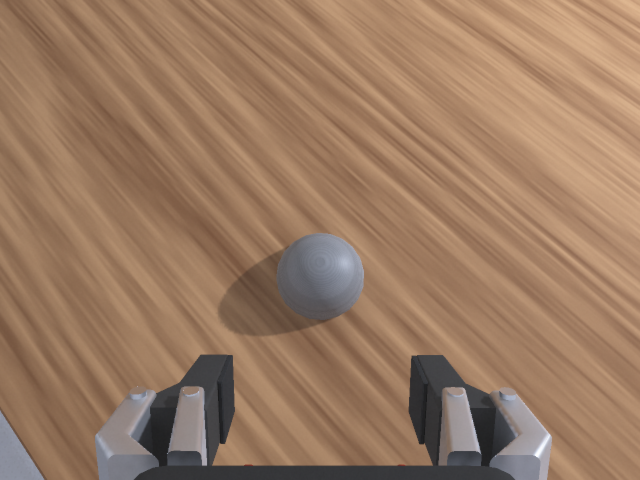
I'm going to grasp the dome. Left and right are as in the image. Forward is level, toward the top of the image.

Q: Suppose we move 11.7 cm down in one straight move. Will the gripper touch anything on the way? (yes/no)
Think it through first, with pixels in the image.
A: Path of the gripper's tip: (322, 383) to (319, 403)
Height above the table: 11.4 cm to -0.3 cm
After 10.9 cm, a finger hits the table at (261, 420).
Answer: yes
